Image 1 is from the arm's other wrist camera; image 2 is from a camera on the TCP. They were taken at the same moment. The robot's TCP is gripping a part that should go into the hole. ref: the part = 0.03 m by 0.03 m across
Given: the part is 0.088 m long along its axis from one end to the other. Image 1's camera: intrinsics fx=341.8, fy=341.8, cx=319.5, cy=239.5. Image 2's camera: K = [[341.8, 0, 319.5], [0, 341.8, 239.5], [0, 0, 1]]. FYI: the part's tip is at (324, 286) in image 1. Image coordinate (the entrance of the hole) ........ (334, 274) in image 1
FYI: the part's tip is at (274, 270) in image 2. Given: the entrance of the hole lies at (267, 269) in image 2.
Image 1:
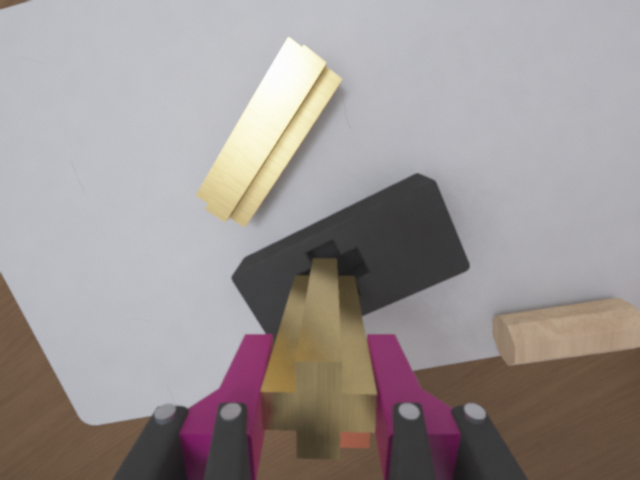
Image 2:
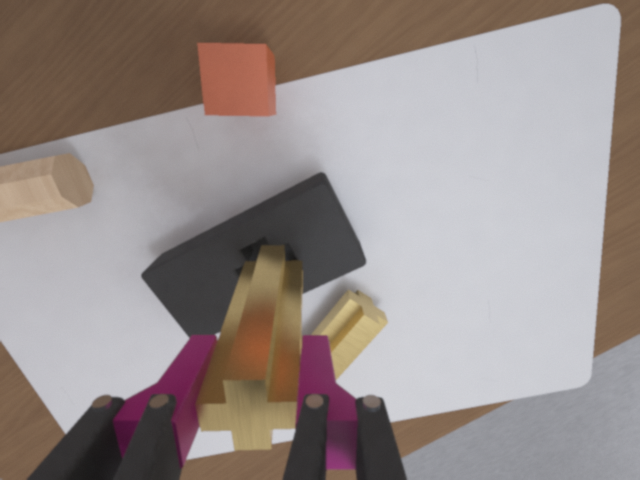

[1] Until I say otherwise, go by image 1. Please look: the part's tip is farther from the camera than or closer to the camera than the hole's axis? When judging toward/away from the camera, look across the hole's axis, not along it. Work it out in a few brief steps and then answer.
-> Image 1: tip at (324, 286), hole at (334, 274)
Image 2: tip at (274, 270), hole at (267, 269)
Let g be the gap along the axis, d the offset away from image 1's camera, and s the offset to the right in image 1
s ≈ -4.9 mm
In image 1 it looks 6.0 mm out along the axis: 0.39 g + 0.92 d + 0.03 s = 6.0
In image 2 it looks -0.1 mm out along the axis: 0.46 g - 0.85 d + 0.27 s = -0.1
Solving: g = 8.4 mm, d = 3.1 mm
So: Farther

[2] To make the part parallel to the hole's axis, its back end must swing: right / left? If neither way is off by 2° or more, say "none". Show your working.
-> Tip at (324, 286)
50 mm back along its center line: (322, 337)
If it were straight, that would be at (323, 344)
The difference has a component of 1.3 px left
At about 2.7 px/mm, that's 1.3 / 2.7 = 0.5 mm
Its back end leans asin(0.5 / 50) = 1° that way, so its tip points right
So: none

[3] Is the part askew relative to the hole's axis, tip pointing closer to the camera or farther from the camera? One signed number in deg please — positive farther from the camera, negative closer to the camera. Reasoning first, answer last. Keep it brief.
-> Tip at (324, 286)
50 mm back along its center line: (322, 337)
If it were straight, that would be at (323, 344)
The difference has a component of 6.8 px closer to the camera
At about 2.34 px/mm, that's 6.8 / 2.34 = 2.9 mm
Its back end leans asin(2.9 / 50) = 3° that way, so its tip points farther from the camera
So: +3

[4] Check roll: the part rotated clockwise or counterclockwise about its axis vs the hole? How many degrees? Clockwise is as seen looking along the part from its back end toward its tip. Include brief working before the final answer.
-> Across its tip, its midline runs from (295, 286) to (354, 287)
Matched to the hole, that would run from (298, 298) to (351, 274)
So it's rolled about 27° clockwise
So: Clockwise, 27°

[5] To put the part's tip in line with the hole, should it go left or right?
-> Right

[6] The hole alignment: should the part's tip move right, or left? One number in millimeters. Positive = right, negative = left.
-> +4.9

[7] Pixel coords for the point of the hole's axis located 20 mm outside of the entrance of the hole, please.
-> (334, 291)

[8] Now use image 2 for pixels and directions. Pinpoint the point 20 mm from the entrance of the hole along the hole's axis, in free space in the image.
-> (262, 286)

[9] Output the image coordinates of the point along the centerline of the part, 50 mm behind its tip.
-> (263, 333)

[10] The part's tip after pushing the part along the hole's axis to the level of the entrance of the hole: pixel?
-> (276, 263)

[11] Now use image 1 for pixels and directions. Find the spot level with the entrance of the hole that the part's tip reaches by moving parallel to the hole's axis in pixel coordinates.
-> (324, 279)
